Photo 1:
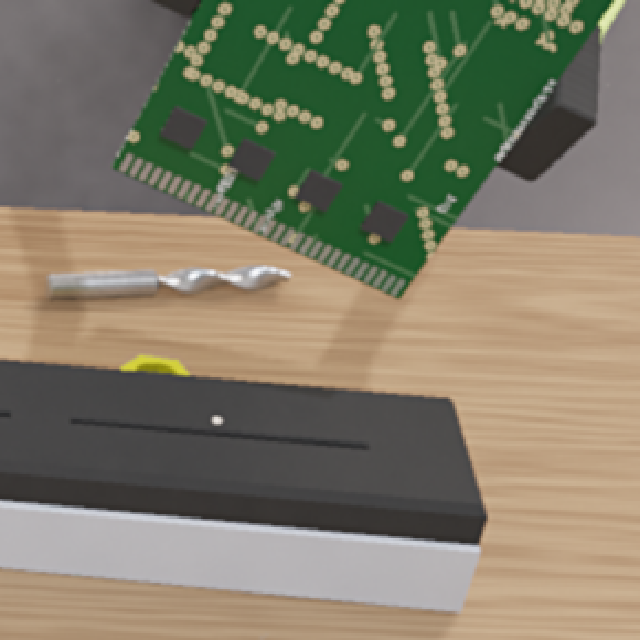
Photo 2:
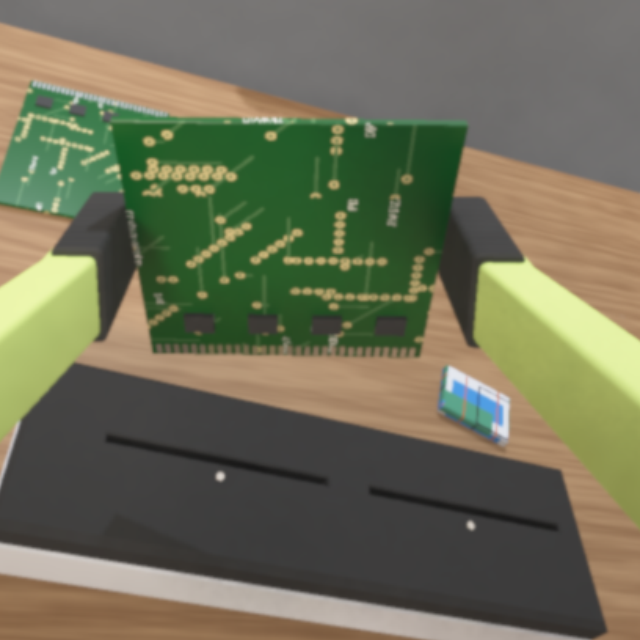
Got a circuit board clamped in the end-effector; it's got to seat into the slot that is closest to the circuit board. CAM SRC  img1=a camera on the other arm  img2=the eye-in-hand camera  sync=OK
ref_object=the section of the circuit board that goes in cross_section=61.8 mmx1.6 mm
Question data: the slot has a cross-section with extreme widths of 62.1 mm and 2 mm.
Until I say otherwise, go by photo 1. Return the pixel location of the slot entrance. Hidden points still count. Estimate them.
[217, 432]

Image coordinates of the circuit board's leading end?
[257, 233]

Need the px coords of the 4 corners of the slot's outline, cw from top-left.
[74, 417], [362, 443], [363, 448], [73, 422]

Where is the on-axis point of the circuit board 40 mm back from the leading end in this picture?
[376, 45]

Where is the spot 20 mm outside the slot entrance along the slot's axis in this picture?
[232, 350]

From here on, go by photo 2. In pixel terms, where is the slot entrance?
[221, 460]

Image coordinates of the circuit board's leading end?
[285, 353]

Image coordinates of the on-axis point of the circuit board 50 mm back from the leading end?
[287, 201]

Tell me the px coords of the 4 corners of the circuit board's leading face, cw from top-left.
[158, 347], [414, 352], [415, 358], [157, 354]

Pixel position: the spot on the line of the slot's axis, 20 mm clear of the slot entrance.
[246, 424]

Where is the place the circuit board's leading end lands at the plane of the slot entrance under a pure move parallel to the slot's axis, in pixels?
[221, 446]

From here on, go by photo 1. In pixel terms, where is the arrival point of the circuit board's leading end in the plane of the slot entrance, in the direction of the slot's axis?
[219, 442]

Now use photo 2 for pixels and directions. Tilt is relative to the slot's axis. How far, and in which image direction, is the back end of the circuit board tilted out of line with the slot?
21° to the left

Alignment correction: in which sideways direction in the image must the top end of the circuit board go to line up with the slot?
Right

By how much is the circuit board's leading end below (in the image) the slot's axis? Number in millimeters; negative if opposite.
-4

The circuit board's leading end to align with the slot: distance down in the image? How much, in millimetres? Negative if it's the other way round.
4

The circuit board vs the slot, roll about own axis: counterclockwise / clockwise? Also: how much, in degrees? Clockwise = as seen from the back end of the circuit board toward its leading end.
0°
